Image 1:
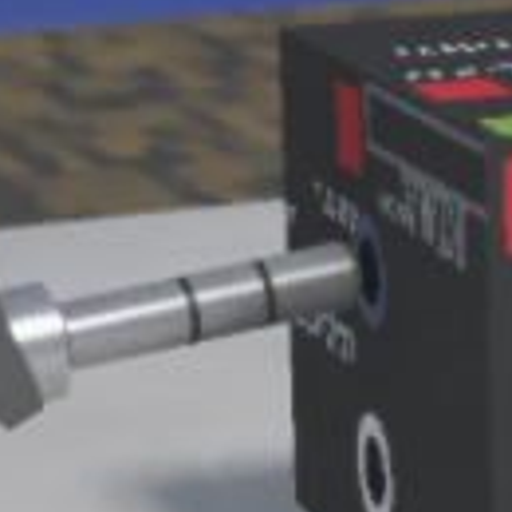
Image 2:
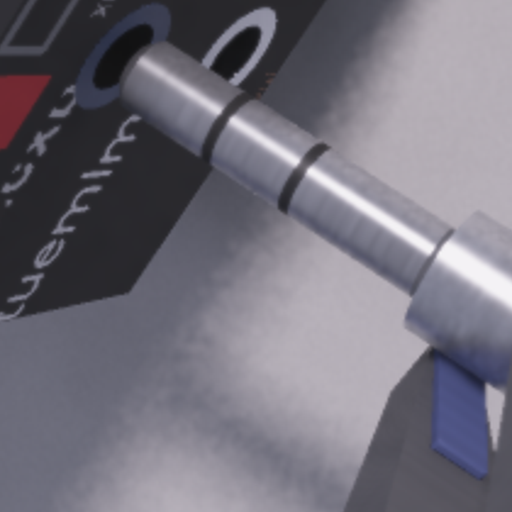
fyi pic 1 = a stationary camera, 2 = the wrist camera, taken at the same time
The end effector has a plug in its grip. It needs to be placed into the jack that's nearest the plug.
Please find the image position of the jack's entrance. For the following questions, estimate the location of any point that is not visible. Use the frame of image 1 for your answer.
(369, 271)
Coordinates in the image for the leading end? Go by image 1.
(353, 273)
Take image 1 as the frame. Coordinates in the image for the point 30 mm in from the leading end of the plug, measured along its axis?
(50, 340)
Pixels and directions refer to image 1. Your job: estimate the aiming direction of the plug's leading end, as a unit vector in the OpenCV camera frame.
[0.92, -0.22, 0.31]
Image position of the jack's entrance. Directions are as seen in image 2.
(123, 56)
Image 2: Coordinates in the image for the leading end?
(136, 68)
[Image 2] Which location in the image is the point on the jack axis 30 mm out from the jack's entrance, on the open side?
(395, 292)
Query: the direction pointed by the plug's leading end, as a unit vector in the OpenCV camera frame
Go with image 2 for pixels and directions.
[-0.82, -0.52, 0.24]
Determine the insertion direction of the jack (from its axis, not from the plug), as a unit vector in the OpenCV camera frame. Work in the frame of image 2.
[-0.74, -0.60, 0.31]
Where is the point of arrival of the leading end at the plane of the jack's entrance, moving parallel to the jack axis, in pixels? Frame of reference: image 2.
(122, 56)
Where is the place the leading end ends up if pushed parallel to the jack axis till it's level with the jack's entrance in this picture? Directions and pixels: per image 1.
(369, 271)
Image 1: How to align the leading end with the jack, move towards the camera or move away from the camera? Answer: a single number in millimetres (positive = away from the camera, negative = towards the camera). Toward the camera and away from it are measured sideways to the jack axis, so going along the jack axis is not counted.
0.0
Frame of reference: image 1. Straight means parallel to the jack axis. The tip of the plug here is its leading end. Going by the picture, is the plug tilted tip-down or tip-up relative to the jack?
tip-up
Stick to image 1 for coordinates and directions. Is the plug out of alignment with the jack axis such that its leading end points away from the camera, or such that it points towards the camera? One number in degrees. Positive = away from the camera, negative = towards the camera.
4
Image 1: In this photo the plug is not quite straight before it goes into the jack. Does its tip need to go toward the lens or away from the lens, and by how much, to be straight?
Toward the lens, 4°
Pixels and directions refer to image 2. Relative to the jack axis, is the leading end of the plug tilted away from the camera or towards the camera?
towards
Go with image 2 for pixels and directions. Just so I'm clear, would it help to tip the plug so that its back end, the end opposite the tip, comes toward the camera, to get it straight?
Yes
